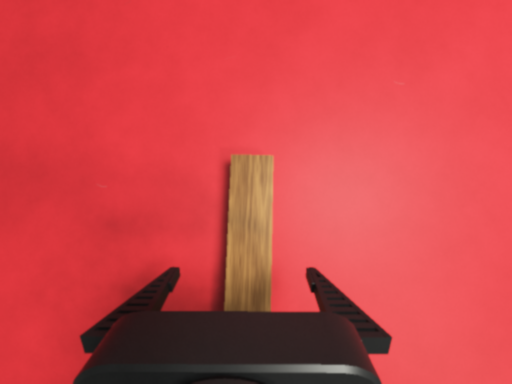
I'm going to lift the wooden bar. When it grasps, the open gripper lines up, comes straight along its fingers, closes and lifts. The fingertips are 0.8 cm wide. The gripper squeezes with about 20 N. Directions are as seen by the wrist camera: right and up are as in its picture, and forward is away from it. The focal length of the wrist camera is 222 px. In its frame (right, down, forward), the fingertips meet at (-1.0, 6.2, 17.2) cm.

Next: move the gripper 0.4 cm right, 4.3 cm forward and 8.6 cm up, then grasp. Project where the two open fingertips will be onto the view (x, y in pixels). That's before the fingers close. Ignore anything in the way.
(199, 167) and (299, 167)

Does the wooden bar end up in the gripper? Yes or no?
No

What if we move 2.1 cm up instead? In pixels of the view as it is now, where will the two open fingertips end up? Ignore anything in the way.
(180, 244) and (305, 245)

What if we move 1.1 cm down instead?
(180, 285) and (305, 285)

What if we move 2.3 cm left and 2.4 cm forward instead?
(163, 261) and (273, 261)

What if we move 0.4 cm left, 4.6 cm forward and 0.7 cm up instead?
(191, 247) and (290, 247)
